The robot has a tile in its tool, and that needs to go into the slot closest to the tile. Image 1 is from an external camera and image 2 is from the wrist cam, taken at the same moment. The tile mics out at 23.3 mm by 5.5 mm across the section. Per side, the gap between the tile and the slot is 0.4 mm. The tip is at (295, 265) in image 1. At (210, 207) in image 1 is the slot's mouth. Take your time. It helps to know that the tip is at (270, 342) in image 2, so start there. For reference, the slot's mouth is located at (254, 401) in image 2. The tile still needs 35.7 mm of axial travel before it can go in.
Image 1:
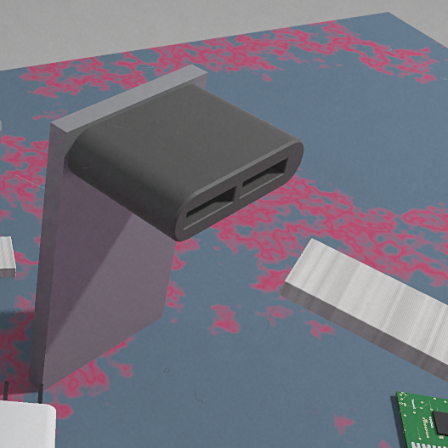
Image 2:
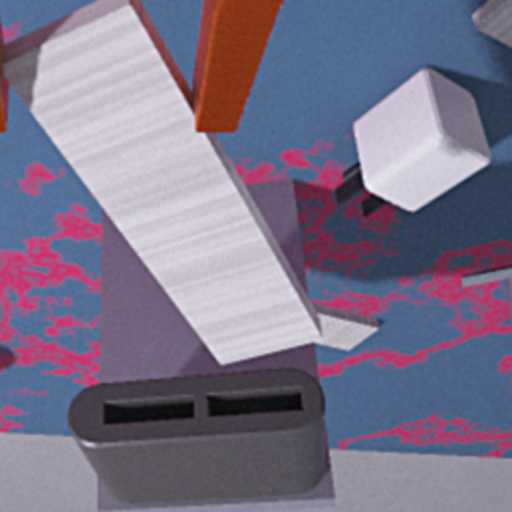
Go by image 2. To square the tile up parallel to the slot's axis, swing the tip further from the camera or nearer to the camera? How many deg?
Further, 8°

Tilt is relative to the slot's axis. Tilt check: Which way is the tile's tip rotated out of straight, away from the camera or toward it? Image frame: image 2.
The tip is rotated 8° toward the camera.

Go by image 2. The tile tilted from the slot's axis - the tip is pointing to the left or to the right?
Right

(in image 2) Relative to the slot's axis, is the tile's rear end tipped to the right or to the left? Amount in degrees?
Left, 16°

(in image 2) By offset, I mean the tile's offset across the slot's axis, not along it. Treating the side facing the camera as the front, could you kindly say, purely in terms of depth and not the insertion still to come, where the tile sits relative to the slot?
In front of it

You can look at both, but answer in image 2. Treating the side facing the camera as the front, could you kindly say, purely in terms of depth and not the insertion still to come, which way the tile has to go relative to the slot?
Toward the back

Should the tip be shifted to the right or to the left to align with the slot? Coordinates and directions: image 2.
Left

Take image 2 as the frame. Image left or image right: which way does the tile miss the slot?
Image right

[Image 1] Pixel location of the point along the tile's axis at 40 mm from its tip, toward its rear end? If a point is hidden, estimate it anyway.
(428, 332)

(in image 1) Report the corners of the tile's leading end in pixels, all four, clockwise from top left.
(311, 237), (305, 251), (278, 294), (284, 280)

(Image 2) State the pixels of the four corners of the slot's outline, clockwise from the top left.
(207, 394), (300, 387), (303, 409), (209, 416)

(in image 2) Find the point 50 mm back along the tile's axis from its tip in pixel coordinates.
(174, 196)

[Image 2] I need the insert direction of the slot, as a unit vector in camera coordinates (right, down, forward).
[0.22, 0.52, 0.83]

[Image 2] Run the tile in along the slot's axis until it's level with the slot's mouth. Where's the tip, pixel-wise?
(277, 408)

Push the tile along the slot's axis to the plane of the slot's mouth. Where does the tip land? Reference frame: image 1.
(200, 207)
